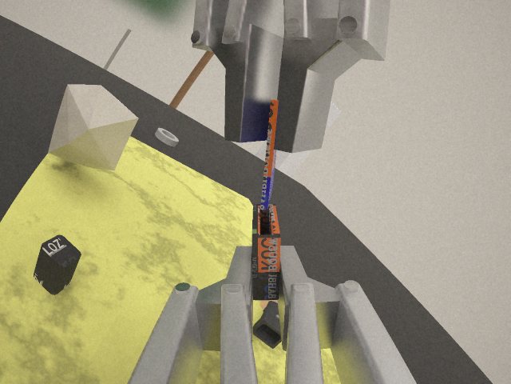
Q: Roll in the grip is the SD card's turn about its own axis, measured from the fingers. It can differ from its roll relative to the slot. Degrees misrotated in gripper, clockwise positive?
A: -29.3°

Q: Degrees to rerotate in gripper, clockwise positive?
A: +29.3°

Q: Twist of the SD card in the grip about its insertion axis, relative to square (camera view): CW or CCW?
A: CCW

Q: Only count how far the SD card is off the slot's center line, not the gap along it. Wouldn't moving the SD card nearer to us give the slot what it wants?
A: No

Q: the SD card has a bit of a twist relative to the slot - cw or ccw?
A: cw

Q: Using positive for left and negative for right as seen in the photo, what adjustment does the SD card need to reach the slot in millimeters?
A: +0.7 mm

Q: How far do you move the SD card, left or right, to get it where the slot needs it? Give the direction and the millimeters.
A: 0.7 mm left

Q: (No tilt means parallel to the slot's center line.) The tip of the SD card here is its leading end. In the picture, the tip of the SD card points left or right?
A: left

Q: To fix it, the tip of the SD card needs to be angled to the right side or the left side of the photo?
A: It needs to be angled to the right side.

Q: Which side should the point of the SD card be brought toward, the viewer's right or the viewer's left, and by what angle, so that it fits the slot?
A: The viewer's right, 5.6°
